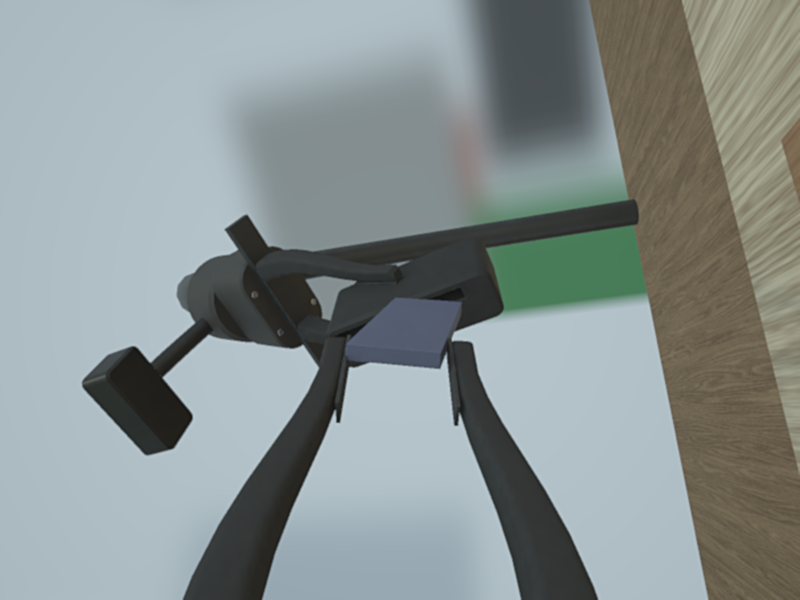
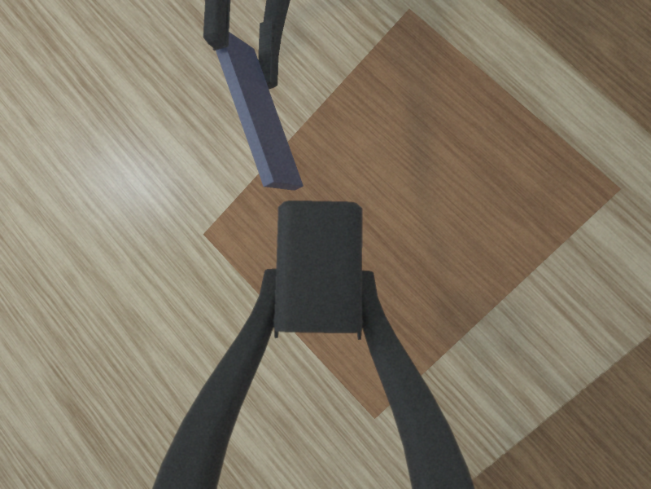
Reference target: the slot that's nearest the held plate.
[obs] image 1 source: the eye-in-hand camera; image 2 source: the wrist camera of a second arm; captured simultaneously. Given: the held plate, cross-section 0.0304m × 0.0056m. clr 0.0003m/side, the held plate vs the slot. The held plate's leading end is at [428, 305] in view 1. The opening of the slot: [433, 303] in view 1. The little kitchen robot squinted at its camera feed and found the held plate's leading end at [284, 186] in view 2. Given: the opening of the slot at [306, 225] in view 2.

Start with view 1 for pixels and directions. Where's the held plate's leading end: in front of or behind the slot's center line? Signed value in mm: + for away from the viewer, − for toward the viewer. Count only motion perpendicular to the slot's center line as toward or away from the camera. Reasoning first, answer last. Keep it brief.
View 1: tip at [428, 305], slot at [433, 303]
View 2: tip at [284, 186], slot at [306, 225]
Let g be the gap along the axis, d the offset away from view 1's camera, and s the offset to the right in view 1
s ≈ -2.8 mm
In view 1 it looks 0.7 mm out along the axis: 0.51 g + 0.86 d + 0.01 s = 0.7
In view 2 it looks 17.9 mm out along the axis: 0.99 g + 0.06 d - 0.13 s = 17.9
Solving: g = 18.3 mm, d = -10.0 mm
=> -10.0
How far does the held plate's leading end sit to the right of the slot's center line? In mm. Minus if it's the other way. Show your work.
Tip at [428, 305], slot at [433, 303]
Gap along the axis ≈ 18.3 mm
Pushed straight in, it lands at [427, 286]
Its miss has a component of 5.7 px to the left
Scale that way ≈ 2.04 px/mm
Offset = 5.7 / 2.04 = 2.8 mm
=> -2.8
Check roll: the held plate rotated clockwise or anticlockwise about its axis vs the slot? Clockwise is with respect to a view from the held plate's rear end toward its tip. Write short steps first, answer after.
Across its tip, its midline runs from [395, 303] to [461, 308]
Matched to the slot, that would run from [398, 317] to [459, 294]
So it's rolled about 25° clockwise
=> clockwise
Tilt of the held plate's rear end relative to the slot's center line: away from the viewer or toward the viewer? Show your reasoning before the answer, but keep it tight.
Tip at [428, 305]
50 mm back along its center line: [407, 334]
If it were straight, that would be at [429, 374]
The difference has a component of 35.5 px toward the viewer
At about 2.19 px/mm, that's 35.5 / 2.19 = 16.2 mm
Its rear end leans asin(16.2 / 50) = 19° that way, so its tip points away from the viewer
=> toward
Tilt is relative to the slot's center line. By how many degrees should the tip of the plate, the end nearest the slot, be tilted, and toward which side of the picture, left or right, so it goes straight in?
8° to the left
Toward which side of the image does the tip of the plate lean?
Right
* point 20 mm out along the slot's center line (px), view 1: [434, 326]
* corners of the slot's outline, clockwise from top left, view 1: [402, 309], [460, 287], [465, 297], [408, 319]
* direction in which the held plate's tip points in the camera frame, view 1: [0.20, -0.20, 0.96]
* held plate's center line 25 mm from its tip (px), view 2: [267, 137]
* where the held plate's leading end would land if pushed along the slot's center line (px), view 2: [283, 225]
